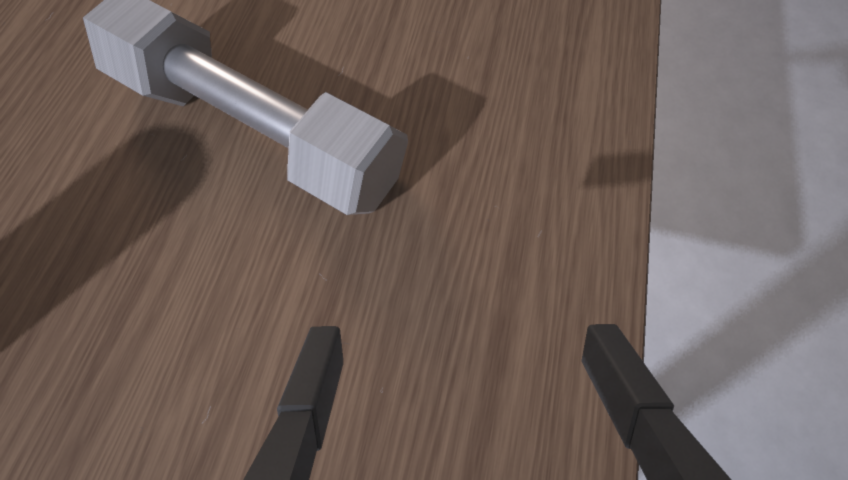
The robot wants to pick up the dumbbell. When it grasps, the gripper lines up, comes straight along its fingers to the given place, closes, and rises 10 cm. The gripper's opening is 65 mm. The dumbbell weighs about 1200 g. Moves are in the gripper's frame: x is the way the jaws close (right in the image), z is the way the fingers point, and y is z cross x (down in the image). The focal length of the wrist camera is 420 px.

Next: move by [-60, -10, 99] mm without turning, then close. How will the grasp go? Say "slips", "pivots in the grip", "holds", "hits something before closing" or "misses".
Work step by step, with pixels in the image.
Open fingertips: [252, 197] and [388, 196]
Their height above the table: 41 mm
Way in: clear.
Between the pads: nothing. They close 4 mm short of it.
Answer: misses
